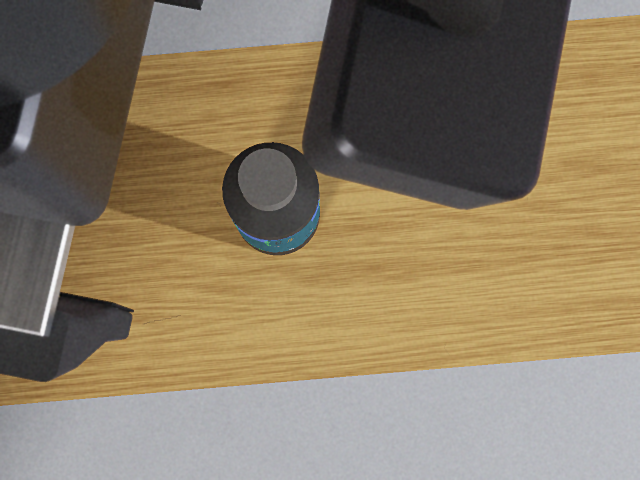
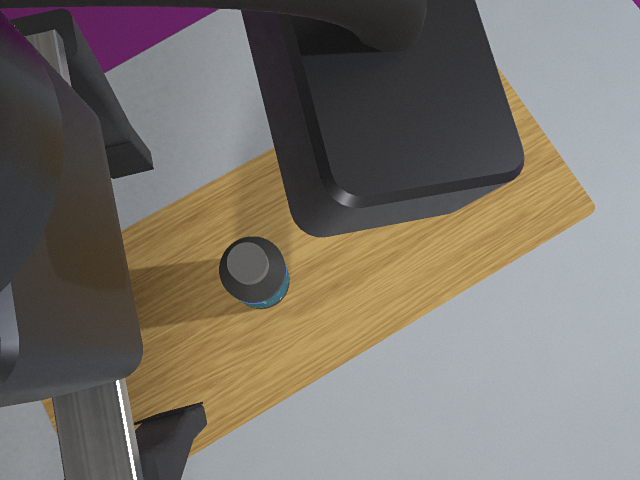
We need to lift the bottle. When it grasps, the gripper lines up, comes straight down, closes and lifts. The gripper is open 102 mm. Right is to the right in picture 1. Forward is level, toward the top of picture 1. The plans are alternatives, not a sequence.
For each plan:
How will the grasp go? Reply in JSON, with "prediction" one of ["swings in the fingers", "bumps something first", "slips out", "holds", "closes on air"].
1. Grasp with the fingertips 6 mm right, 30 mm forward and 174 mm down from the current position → {"prediction": "slips out"}
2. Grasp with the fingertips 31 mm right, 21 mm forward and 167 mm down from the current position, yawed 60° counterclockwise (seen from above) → {"prediction": "holds"}
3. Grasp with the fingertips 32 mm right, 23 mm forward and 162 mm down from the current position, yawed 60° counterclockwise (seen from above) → {"prediction": "holds"}
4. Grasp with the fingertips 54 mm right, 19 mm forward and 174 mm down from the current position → {"prediction": "slips out"}
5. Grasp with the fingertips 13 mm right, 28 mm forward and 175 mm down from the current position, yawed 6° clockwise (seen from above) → {"prediction": "slips out"}
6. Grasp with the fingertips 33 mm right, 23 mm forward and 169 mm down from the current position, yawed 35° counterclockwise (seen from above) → {"prediction": "holds"}
